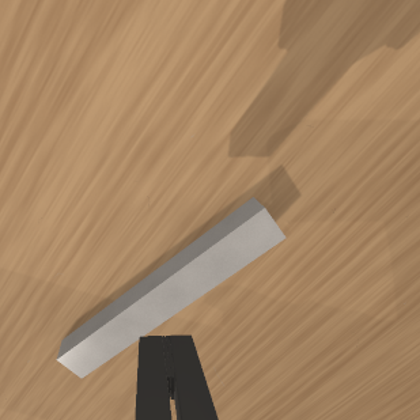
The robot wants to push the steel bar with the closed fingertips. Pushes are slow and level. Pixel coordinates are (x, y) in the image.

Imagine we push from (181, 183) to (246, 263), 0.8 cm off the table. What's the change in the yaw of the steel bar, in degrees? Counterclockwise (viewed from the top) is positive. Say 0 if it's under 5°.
-23
